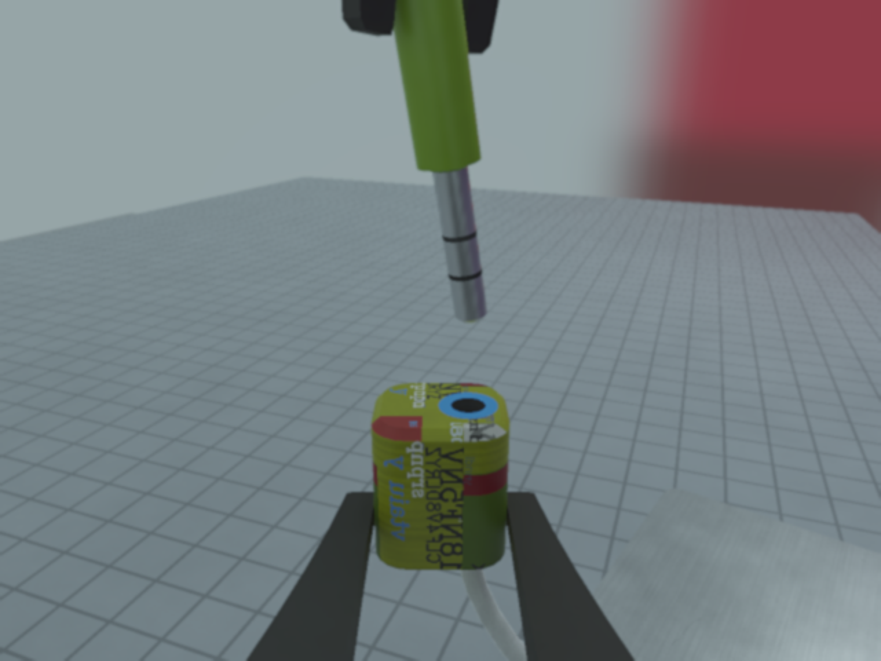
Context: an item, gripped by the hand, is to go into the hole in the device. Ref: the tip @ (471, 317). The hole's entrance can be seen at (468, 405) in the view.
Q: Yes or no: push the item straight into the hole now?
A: No. Swing the item's rear end 8 deg to the right and 7 deg away from the viewer, pivoting on its tip. Move the item 1.7 mm away from the viewer. Then push it straight in.
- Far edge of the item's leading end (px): (471, 312)
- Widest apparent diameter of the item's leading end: 23 px
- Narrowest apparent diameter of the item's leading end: 10 px
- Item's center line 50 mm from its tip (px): (430, 38)
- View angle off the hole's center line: 64 deg
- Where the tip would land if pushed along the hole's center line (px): (470, 409)
